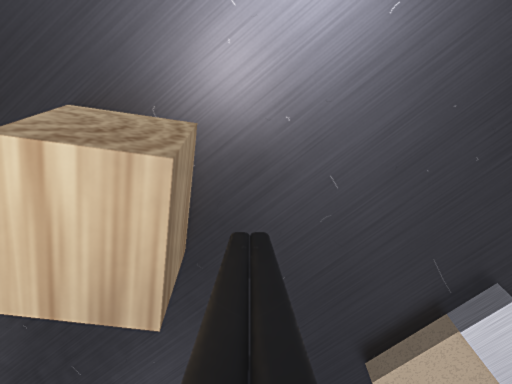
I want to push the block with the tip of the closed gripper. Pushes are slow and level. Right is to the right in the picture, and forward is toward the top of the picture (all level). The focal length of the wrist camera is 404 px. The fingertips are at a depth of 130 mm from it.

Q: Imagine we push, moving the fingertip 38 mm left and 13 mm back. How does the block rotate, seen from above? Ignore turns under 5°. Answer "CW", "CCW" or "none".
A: CW
